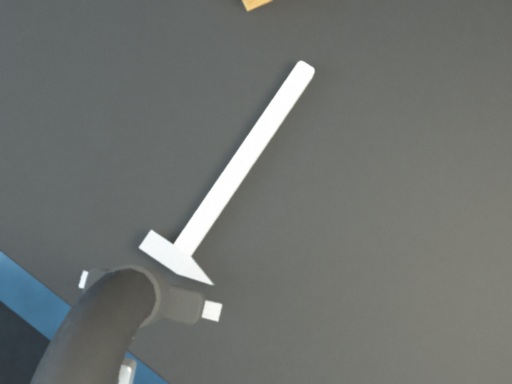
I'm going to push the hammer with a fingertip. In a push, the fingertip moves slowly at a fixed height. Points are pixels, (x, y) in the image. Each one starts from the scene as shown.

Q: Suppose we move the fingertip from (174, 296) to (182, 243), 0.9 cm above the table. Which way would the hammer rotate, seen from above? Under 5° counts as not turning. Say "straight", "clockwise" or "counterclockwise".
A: straight

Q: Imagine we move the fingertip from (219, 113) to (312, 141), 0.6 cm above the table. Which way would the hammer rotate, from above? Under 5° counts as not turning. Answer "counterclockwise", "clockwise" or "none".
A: clockwise

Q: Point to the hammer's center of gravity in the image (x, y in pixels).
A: (185, 241)

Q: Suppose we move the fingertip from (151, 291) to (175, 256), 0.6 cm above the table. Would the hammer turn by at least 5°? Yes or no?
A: No

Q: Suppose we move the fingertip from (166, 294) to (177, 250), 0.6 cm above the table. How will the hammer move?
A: It slides along with almost no turn.

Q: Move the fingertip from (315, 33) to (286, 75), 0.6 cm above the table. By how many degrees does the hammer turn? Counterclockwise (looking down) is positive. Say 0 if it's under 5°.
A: 0

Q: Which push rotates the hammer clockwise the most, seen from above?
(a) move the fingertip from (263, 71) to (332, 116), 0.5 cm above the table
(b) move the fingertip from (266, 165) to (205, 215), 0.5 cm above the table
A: (a)
